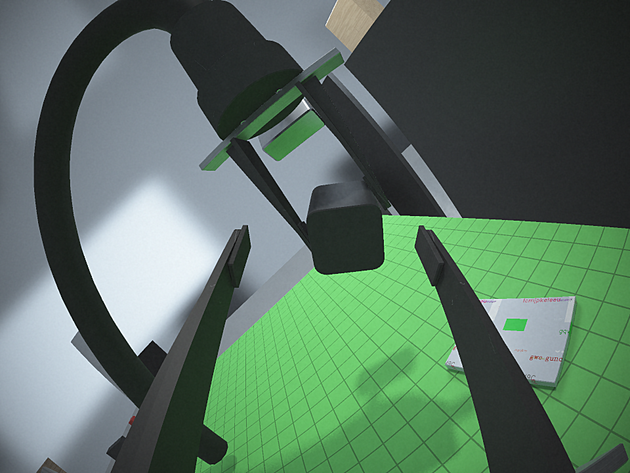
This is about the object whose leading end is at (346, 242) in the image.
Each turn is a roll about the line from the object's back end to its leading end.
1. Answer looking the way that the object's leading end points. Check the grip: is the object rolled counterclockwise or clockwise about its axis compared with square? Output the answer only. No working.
Counterclockwise
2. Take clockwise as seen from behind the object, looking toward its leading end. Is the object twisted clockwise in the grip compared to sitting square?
No
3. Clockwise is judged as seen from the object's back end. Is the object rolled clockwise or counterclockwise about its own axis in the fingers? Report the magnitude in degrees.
30 degrees counterclockwise
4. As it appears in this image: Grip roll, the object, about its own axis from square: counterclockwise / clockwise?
Clockwise
